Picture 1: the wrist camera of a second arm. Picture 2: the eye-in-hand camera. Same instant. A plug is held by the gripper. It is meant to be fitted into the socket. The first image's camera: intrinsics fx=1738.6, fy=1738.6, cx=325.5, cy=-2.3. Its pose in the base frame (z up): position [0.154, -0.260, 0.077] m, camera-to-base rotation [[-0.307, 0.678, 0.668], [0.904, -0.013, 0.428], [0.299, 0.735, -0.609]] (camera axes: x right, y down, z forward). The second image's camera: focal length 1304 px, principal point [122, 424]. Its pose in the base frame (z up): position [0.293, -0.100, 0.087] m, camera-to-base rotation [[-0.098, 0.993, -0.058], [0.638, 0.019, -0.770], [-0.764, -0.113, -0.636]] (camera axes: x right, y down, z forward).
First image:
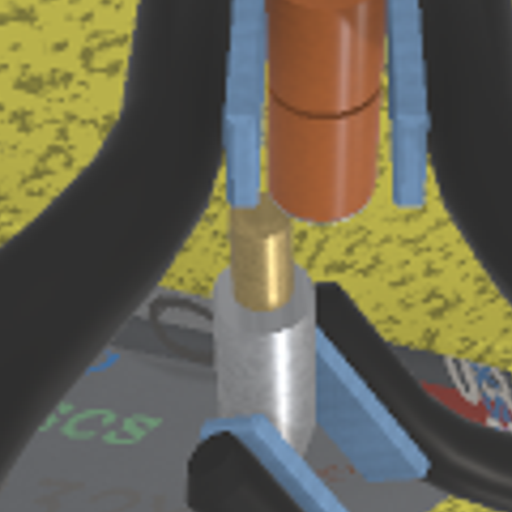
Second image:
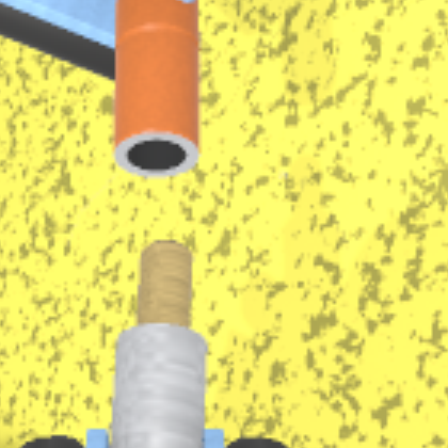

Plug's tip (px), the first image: [259, 208]
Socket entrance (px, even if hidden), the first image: [321, 181]
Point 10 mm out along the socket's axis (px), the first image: [319, 259]
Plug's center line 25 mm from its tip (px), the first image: [267, 392]
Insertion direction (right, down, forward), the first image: [0.02, -0.73, -0.68]
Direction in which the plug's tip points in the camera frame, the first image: [0.00, -0.77, -0.64]
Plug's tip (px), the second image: [167, 248]
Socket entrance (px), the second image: [156, 155]
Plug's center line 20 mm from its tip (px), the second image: [157, 426]
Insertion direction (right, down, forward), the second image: [0.01, -0.94, 0.33]
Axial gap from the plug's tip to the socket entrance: 7.5 mm
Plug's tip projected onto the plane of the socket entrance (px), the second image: [167, 185]
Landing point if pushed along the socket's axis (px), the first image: [259, 149]

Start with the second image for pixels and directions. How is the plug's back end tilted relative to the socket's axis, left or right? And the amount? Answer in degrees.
Left, 2.6°

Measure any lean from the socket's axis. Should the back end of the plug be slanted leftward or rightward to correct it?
It should be slanted rightward.

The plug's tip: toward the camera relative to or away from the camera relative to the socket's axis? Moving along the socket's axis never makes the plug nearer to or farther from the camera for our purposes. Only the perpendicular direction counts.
Away

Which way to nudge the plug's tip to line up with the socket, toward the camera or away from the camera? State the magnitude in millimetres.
Toward, 6.0 mm

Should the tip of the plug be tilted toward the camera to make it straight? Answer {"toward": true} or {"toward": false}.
{"toward": true}

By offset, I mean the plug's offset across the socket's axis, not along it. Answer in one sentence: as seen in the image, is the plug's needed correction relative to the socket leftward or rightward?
Its needed correction is leftward.

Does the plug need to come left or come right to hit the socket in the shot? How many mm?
Left, 1.1 mm
